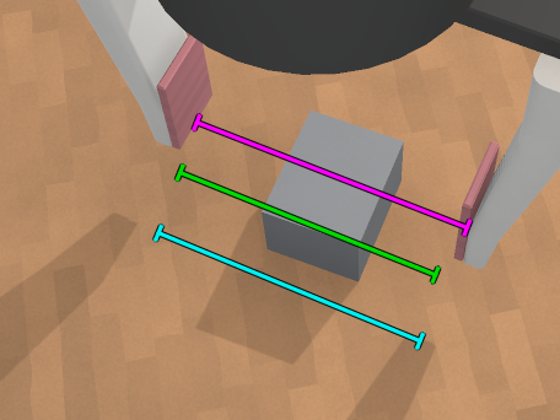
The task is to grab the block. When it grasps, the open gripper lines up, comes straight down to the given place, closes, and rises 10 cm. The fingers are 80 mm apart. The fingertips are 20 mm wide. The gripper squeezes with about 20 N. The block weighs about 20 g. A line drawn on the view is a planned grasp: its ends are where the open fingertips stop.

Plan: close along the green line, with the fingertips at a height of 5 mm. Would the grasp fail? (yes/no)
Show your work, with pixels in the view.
Open fingertips: (180, 172) and (435, 274)
Way in: clear.
The fingers overlap it by 19 mm from their tips.
Width at the pads: 28 mm
Once gripped, the pads press on it head-on.
Weight: about 20 g
Center of mass: (334, 195), 10 mm horizontally from the middle of where it's gripped
The pads can hold that.
Answer: no
